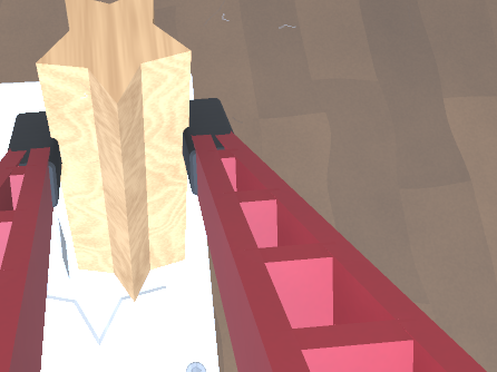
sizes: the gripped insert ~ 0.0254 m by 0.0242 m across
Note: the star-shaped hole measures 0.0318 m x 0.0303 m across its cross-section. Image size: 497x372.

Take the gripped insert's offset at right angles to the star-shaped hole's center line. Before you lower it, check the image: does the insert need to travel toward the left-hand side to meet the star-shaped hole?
Yes
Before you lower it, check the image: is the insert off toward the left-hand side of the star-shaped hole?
No
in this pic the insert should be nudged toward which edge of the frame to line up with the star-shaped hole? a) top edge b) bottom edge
b
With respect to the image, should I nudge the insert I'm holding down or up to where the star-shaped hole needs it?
down
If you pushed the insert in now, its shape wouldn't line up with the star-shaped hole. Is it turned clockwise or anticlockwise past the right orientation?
It's turned anticlockwise past it.
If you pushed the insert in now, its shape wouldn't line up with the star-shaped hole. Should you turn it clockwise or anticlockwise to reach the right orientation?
Turn it clockwise.
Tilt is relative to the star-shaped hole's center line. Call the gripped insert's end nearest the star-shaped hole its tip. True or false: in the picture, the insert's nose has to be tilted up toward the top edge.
True
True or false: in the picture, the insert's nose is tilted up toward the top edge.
False
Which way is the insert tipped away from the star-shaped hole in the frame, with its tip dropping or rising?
dropping
